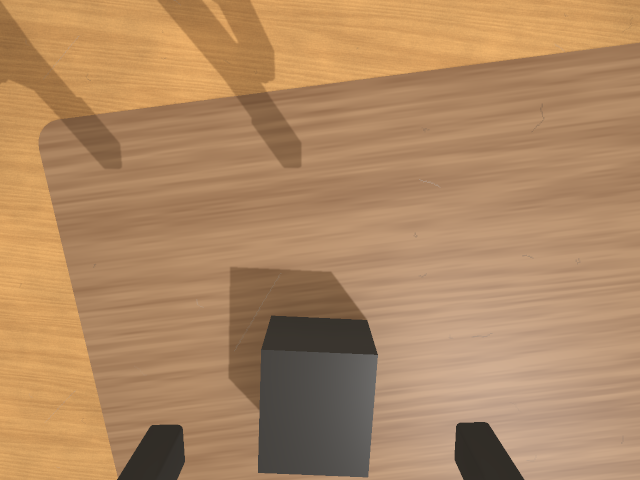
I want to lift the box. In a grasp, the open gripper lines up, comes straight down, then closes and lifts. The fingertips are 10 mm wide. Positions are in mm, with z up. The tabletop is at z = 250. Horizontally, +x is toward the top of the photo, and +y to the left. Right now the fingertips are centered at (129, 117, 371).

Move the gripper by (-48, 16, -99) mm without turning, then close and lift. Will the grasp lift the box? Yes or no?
No
